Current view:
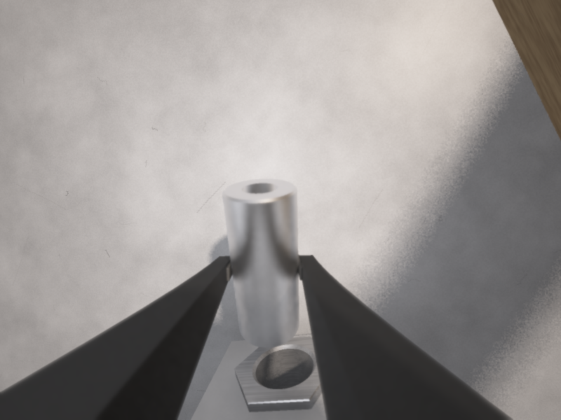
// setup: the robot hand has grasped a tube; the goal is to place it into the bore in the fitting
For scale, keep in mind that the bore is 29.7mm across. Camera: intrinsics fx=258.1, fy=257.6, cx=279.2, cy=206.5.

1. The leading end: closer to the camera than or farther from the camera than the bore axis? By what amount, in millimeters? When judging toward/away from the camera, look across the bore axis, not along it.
closer, 3.6 mm

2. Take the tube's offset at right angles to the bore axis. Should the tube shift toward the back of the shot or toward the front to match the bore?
Toward the back

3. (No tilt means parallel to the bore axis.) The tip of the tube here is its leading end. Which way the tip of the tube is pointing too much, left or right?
It points too much to the left.

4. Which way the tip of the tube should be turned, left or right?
It should be turned to the right.

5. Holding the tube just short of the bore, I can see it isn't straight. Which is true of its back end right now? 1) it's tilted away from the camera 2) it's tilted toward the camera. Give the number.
2

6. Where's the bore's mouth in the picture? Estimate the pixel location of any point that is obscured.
(284, 364)

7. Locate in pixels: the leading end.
(269, 321)

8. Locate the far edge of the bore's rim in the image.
(280, 347)

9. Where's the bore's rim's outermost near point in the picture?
(288, 385)

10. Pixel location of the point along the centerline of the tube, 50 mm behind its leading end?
(262, 229)

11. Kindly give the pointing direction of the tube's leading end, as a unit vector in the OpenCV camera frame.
[0.04, 0.93, 0.36]

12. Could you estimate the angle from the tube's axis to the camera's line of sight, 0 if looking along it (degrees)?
45 degrees

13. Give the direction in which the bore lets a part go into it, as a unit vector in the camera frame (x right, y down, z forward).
[0.16, 0.98, 0.06]

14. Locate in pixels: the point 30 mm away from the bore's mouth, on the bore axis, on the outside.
(274, 307)

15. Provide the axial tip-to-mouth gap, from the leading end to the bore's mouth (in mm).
25.1 mm

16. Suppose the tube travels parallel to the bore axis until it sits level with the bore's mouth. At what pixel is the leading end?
(277, 370)
